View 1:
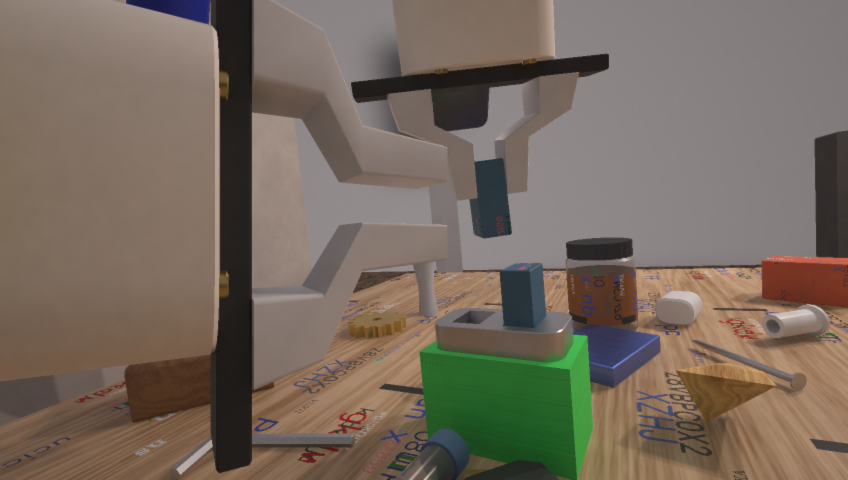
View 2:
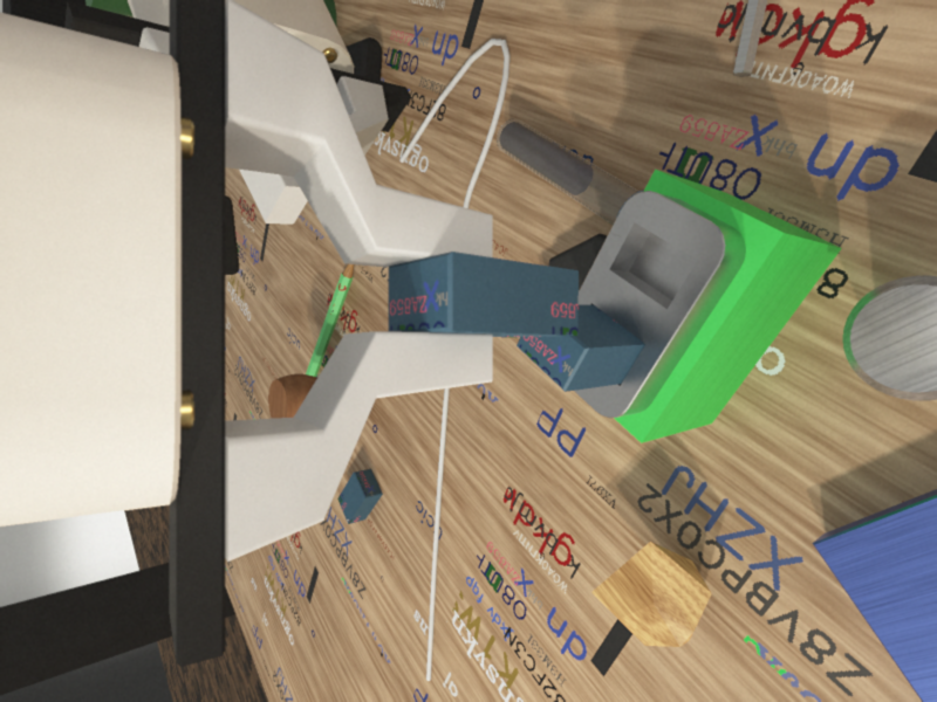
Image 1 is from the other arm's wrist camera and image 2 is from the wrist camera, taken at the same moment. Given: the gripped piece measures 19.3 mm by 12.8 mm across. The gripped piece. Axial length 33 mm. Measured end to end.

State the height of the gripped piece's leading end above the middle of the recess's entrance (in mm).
37 mm
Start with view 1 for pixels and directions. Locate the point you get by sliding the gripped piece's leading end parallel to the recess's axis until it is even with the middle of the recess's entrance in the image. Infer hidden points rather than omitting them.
(498, 315)
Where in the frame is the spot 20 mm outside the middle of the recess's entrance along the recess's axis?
(470, 274)
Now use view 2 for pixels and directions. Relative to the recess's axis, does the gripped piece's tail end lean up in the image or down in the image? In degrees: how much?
Up, 2°
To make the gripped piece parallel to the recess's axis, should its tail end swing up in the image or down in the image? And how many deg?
Down, 2°
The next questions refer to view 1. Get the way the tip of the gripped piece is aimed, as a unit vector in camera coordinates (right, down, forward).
[0.14, 0.98, 0.11]
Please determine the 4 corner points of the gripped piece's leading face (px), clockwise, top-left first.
(475, 235), (499, 231), (510, 234), (483, 238)
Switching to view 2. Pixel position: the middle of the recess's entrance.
(650, 265)
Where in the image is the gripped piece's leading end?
(543, 306)
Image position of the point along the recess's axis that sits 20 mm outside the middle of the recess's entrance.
(603, 259)
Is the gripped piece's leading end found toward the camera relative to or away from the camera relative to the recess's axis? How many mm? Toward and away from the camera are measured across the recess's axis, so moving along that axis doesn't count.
Away, 1 mm
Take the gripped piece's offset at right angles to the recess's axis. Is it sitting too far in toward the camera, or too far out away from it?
Too far out away from it
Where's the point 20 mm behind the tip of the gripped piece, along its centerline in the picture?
(471, 300)
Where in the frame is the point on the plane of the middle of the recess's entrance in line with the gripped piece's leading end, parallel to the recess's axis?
(640, 308)
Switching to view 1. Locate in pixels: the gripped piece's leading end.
(492, 235)
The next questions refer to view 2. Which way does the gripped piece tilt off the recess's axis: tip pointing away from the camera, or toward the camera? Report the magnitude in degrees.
Toward, 2°
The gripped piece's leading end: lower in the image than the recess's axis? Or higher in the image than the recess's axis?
Lower
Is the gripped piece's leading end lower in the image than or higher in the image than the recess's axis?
Lower
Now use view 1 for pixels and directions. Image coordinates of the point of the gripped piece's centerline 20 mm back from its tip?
(486, 190)
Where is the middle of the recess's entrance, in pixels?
(474, 316)
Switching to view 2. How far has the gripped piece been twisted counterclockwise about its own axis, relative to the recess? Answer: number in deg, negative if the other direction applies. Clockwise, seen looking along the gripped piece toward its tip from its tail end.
35
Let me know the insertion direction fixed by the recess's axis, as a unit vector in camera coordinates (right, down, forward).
[0.75, -0.04, 0.65]
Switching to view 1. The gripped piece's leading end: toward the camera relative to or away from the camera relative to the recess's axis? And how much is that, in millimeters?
Toward, 1 mm
